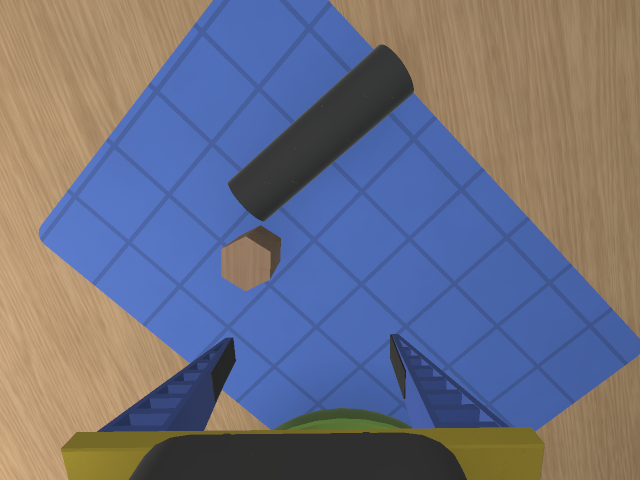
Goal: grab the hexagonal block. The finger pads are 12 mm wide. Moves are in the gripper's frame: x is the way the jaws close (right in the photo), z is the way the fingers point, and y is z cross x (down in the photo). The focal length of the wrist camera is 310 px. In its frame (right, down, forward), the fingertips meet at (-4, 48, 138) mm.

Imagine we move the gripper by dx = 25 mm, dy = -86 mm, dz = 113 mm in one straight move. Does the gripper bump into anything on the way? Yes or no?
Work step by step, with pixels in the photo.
Path of the gripper's tip: (311, 347) to (348, 157)
Height above the table: 108 mm to -5 mm
After 98 mm, a finger hits the rod at (281, 193).
Answer: Yes

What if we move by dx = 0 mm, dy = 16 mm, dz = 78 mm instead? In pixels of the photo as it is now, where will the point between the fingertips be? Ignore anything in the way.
(318, 307)

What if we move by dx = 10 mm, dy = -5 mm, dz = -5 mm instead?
(334, 343)

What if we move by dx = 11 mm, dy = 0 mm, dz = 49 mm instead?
(333, 302)

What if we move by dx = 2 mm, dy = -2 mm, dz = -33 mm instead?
(313, 396)

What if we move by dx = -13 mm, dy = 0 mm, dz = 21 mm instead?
(288, 325)

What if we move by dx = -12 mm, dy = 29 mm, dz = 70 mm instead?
(302, 331)

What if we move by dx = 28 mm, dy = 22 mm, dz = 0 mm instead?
(374, 390)
